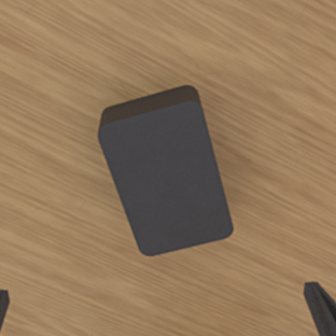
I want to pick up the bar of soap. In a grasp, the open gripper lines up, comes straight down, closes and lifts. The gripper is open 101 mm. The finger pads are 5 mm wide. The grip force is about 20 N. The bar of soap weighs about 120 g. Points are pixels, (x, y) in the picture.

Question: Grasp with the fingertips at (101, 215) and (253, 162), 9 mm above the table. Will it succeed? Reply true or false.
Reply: true
